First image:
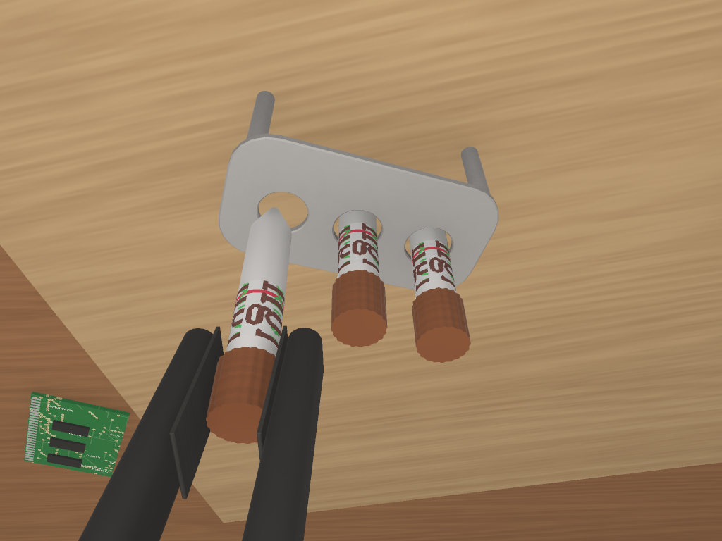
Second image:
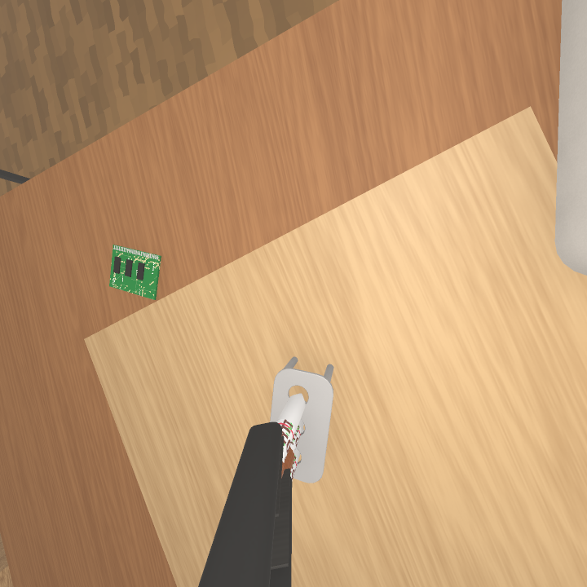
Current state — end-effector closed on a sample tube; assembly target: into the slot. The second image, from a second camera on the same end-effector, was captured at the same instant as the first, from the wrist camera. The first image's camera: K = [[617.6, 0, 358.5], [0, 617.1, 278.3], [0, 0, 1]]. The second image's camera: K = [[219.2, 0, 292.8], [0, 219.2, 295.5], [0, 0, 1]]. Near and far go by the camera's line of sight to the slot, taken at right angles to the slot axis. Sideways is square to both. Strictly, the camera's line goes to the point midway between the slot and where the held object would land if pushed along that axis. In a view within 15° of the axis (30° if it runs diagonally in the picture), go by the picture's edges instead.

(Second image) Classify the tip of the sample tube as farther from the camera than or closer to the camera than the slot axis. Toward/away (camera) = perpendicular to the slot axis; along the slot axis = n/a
closer
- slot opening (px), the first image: [282, 213]
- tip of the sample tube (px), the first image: [274, 211]
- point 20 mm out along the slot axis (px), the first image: [276, 263]
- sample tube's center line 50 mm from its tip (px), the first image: [250, 364]
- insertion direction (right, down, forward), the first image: [-0.01, -0.68, 0.74]
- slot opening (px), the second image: [298, 396]
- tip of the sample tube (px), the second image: [300, 395]
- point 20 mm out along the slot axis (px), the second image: [288, 415]
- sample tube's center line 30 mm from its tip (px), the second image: [285, 427]
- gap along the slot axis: 2.7 mm
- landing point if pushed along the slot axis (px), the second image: [301, 393]
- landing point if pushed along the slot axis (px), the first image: [275, 205]
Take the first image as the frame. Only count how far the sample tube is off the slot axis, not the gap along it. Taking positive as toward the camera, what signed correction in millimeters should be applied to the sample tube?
-2.2 mm
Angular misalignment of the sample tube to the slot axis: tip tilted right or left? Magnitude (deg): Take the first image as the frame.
0°
